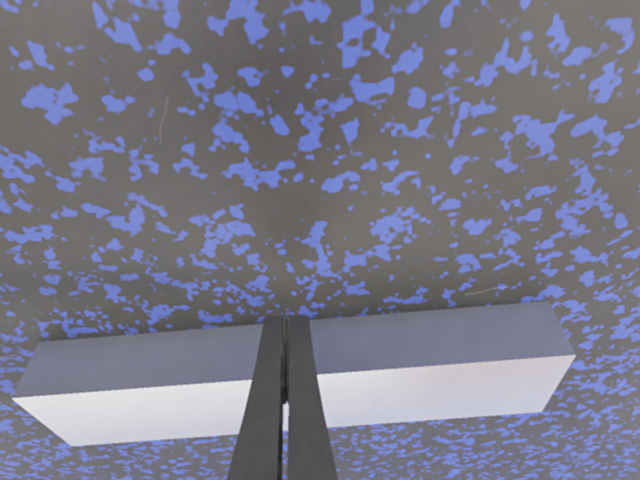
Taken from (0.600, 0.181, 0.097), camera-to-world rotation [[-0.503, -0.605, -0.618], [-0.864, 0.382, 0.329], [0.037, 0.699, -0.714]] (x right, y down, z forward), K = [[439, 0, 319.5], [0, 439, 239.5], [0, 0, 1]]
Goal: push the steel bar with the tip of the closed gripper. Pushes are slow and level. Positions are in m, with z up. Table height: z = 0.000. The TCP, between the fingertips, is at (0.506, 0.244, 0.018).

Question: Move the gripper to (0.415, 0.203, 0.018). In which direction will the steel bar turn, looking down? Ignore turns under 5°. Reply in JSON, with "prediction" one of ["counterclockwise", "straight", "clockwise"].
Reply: {"prediction": "clockwise"}

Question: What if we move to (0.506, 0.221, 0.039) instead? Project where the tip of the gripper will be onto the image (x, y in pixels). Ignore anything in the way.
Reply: (361, 364)
